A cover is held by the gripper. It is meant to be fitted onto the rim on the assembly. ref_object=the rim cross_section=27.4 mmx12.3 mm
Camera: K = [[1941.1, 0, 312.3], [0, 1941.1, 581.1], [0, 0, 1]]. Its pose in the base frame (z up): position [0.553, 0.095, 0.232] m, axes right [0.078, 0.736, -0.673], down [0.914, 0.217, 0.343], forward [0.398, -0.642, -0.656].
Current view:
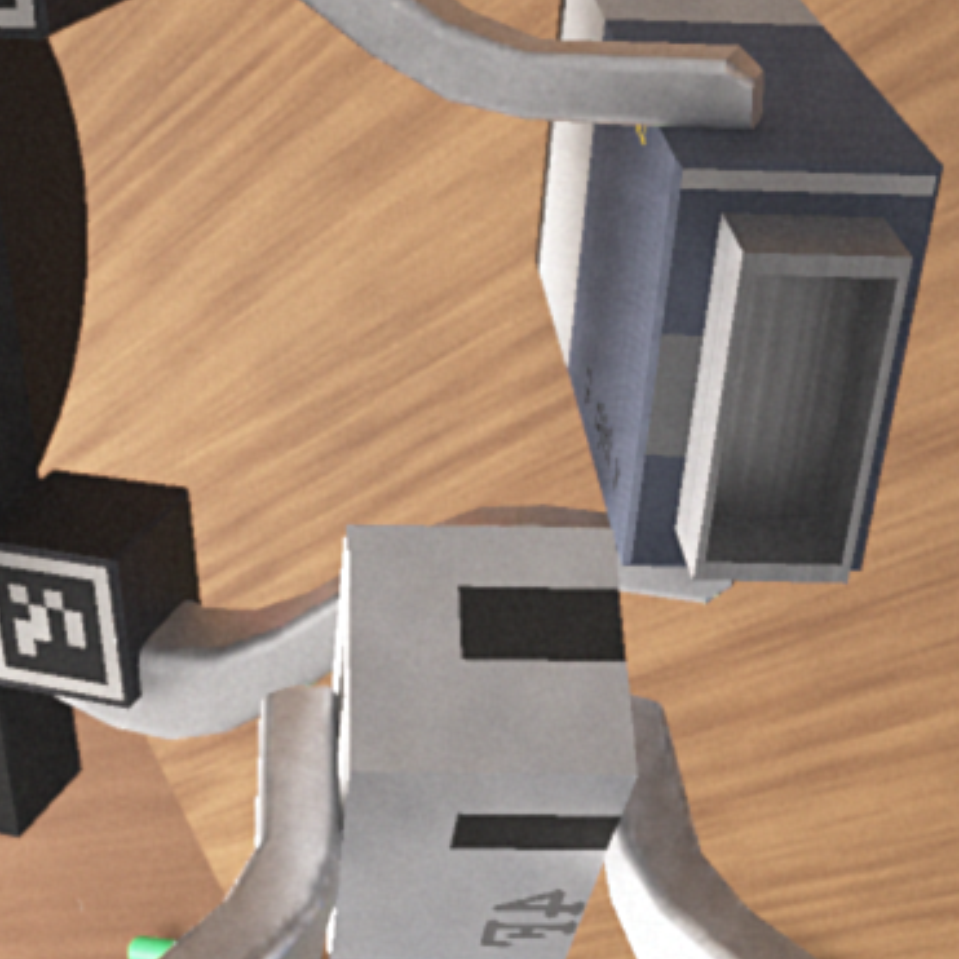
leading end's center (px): (457, 646)
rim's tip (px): (797, 426)
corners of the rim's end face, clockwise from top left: (742, 252), (912, 257), (847, 583), (692, 579)
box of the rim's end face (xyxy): [692, 252, 912, 583]
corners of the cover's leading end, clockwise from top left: (346, 521), (613, 526), (547, 748), (328, 745)
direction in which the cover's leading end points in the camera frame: [0.00, -0.85, 0.53]
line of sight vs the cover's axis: 60.2 deg
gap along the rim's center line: 9.5 mm
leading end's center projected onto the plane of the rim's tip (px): (448, 581)
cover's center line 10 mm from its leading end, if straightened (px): (466, 723)

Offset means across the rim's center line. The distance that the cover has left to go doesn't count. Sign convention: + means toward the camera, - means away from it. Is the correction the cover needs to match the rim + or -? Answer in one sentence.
The correction is +.

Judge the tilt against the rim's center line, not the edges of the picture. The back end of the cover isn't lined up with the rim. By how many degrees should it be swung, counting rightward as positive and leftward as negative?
+8.6°

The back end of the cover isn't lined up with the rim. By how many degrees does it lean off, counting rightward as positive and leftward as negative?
-8.6°

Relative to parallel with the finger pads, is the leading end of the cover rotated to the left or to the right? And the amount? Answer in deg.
0.6 deg left

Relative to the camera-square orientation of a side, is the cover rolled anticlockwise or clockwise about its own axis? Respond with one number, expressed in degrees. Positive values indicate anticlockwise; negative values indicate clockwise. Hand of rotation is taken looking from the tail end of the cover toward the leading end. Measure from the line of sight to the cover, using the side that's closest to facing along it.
-6.7

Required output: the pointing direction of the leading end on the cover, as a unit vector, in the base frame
[-0.57, -0.52, -0.64]

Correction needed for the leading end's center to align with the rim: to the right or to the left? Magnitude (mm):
28.9 mm right

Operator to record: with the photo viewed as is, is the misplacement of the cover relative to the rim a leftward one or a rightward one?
Leftward

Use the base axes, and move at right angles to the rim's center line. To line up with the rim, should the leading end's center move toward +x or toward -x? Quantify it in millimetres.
11.4 mm -x

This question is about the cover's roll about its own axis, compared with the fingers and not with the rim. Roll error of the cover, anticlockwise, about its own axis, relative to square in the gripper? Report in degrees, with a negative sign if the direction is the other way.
-0.1

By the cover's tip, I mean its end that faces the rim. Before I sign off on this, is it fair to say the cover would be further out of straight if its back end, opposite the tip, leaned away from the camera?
Yes

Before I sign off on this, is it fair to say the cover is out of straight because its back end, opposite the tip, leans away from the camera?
Yes
